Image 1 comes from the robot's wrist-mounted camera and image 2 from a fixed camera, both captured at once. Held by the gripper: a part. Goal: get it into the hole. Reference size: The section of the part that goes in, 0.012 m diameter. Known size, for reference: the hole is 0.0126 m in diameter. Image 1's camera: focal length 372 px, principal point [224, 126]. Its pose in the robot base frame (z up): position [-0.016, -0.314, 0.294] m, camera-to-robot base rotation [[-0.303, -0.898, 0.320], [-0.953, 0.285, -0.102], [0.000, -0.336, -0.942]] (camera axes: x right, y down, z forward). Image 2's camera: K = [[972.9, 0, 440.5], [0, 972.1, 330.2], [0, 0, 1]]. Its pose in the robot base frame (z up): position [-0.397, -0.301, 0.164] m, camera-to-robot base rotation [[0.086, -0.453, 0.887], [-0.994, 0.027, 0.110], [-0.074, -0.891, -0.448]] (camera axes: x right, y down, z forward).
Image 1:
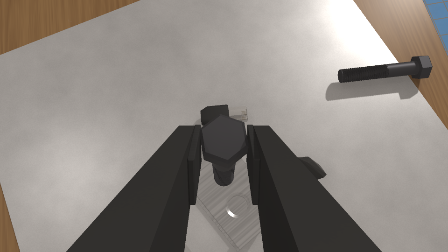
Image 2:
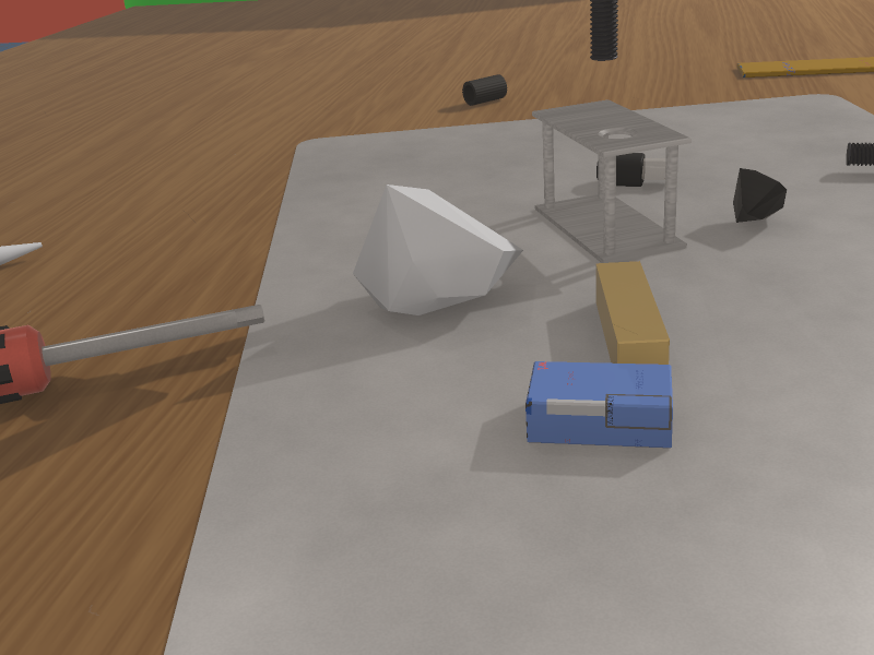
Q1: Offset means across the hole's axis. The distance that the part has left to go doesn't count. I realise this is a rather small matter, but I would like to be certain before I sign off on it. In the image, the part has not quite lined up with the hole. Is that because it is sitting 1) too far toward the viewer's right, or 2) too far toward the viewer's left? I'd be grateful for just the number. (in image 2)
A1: 2
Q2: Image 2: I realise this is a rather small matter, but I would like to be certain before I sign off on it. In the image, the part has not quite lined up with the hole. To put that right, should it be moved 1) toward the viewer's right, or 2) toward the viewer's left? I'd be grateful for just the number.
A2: 1
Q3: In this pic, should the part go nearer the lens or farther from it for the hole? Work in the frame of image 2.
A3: Nearer
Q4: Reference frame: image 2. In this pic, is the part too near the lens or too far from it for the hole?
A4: Too far
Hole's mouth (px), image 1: [238, 205]
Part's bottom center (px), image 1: [223, 176]
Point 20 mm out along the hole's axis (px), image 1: [239, 200]
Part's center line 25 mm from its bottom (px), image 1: [223, 166]
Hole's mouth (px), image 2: [617, 133]
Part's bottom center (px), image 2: [604, 58]
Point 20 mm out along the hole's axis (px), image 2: [618, 85]
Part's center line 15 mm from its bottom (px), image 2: [604, 21]
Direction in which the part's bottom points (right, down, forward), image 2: [0.07, 0.89, 0.45]
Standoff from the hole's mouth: 28.5 mm
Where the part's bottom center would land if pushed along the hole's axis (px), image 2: [603, 124]
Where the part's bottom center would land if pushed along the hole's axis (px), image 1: [223, 185]
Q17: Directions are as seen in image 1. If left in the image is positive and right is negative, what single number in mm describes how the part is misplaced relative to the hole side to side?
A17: +9.2 mm
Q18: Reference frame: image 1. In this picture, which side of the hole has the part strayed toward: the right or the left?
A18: It has strayed toward the left.
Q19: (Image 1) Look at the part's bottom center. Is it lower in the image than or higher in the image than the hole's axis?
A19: Higher
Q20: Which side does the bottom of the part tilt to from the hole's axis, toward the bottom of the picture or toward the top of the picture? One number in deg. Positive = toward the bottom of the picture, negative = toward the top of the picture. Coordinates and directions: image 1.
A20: 0
